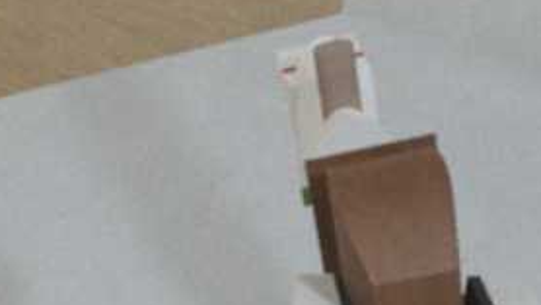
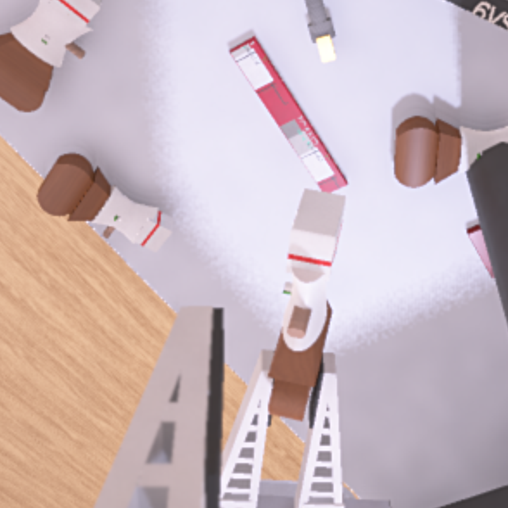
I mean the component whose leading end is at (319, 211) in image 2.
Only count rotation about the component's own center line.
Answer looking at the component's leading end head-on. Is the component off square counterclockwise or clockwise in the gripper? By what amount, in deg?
13° clockwise

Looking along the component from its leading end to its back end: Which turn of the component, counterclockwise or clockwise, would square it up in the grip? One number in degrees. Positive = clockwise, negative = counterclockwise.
-13

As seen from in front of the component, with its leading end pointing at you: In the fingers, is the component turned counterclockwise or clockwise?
clockwise

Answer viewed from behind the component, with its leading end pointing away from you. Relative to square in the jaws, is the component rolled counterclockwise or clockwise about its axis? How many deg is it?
13° counterclockwise
